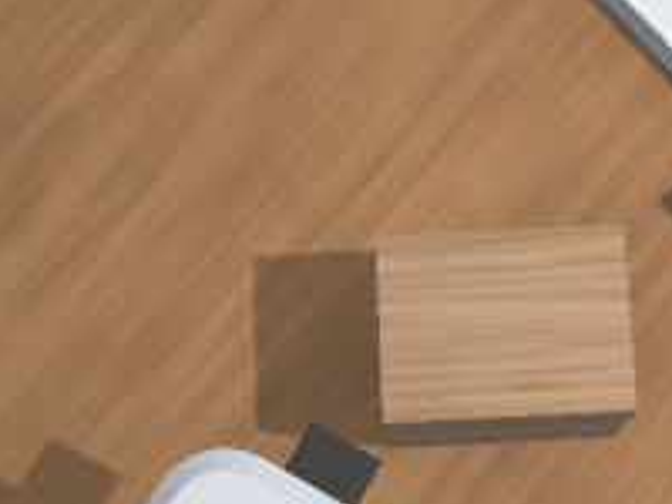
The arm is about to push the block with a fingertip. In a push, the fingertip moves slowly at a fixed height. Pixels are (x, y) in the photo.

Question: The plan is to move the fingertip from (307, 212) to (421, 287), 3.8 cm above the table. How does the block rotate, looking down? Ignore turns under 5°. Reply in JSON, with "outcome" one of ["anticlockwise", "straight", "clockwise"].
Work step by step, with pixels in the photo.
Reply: In the photo, it goes mostly right.
The center of mass is at (502, 342).
The push's line passes through the center of mass.
Pushing right, through the center of mass, slides it with almost no turn.
Answer: {"outcome": "straight"}
